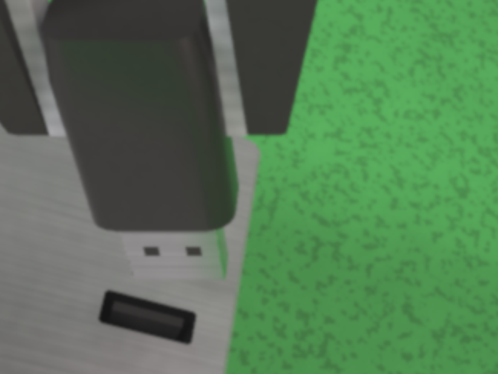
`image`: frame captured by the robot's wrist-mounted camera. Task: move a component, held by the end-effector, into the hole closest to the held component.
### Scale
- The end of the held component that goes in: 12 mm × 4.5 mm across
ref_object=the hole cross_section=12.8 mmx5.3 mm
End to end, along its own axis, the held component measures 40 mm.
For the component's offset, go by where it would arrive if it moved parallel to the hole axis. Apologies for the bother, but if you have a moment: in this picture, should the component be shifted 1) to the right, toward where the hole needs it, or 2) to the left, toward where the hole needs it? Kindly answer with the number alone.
2
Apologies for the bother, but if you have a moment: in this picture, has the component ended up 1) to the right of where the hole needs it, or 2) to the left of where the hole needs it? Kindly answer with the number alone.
1
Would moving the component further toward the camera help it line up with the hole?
Yes
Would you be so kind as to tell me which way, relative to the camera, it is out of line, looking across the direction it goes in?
Away from the camera
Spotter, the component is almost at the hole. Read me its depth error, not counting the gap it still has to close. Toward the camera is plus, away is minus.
-4 mm
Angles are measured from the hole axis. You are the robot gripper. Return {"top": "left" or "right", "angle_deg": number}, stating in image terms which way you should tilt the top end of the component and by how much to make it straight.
{"top": "right", "angle_deg": 24}
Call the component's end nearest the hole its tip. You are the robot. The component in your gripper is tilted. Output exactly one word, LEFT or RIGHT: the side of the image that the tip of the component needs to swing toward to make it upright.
LEFT
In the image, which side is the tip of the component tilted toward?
Right
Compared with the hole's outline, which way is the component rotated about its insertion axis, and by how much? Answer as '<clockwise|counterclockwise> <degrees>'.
counterclockwise 2
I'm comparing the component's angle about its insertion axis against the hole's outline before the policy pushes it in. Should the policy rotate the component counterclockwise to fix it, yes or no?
No.
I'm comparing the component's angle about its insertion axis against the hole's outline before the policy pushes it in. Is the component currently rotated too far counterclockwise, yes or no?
Yes.
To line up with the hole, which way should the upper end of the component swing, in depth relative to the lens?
Toward the lens
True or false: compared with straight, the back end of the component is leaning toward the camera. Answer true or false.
false
